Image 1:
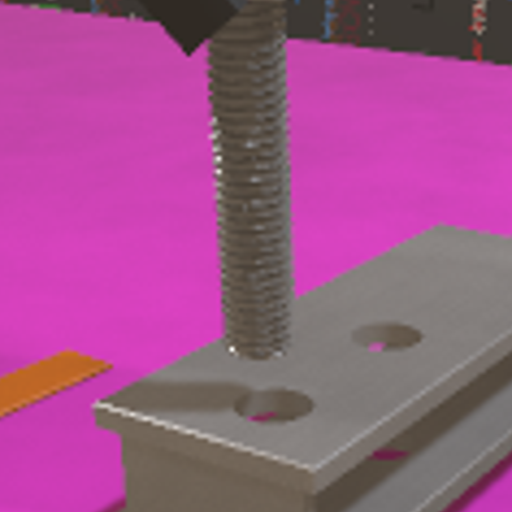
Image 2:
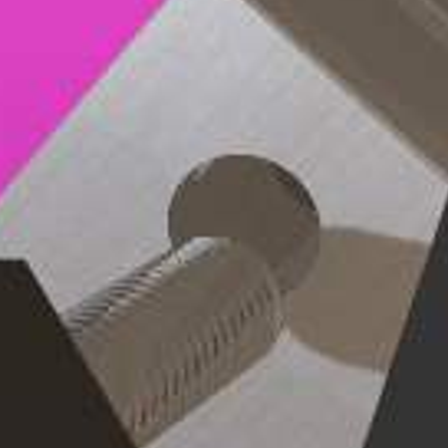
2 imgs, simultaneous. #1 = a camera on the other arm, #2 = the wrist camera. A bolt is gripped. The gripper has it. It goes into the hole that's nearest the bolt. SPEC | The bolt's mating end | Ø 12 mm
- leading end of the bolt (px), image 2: (213, 305)
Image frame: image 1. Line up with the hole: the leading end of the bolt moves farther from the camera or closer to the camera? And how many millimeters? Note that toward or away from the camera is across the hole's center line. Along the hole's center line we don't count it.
closer, 2.8 mm
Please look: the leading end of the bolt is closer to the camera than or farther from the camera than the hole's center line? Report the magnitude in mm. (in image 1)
farther, 2.8 mm
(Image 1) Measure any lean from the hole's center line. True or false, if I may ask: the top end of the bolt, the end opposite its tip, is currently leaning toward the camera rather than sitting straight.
True
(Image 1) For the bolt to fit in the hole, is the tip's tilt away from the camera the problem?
Yes
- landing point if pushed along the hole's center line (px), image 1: (262, 398)
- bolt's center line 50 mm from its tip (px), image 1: (245, 37)
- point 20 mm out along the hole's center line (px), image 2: (140, 313)
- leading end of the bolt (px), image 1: (260, 343)
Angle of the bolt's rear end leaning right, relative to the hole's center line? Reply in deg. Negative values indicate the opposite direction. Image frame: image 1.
-1
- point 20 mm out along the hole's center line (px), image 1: (271, 290)
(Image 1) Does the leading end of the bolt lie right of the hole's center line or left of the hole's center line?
left
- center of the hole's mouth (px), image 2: (242, 229)
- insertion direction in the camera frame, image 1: [-0.01, 0.90, 0.43]
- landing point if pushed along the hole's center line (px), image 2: (261, 263)
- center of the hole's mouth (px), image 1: (274, 405)
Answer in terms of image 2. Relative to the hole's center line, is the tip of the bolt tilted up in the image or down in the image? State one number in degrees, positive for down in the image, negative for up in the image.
6
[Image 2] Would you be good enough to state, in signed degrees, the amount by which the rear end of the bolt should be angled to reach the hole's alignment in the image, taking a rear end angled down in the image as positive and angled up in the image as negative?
+6°
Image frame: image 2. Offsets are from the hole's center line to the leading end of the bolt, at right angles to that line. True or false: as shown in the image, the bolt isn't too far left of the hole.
True
